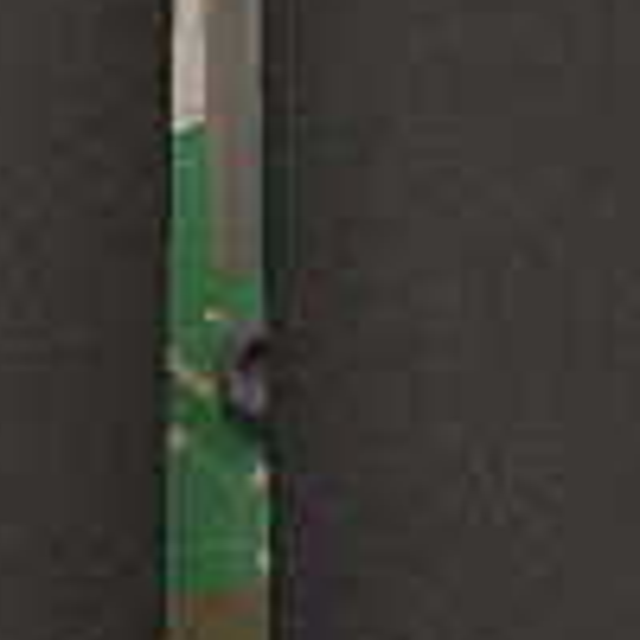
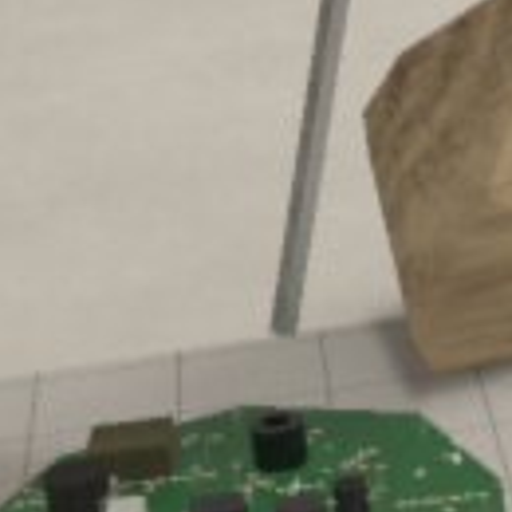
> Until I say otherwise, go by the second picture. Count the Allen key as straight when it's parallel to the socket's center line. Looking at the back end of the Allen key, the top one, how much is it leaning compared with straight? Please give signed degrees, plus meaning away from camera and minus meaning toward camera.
-2°
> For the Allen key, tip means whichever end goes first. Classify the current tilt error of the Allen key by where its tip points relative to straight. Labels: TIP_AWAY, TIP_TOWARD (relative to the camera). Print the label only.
TIP_AWAY
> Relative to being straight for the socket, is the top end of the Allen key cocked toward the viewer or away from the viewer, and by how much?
Toward the viewer, 2°
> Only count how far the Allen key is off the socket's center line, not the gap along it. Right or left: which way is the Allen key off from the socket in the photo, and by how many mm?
Right, 2 mm
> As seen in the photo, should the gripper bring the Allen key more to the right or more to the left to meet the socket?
It should bring it more to the left.
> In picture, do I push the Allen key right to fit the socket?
No
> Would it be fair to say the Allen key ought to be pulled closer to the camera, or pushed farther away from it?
pulled
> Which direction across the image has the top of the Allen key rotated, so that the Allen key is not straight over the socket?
Right
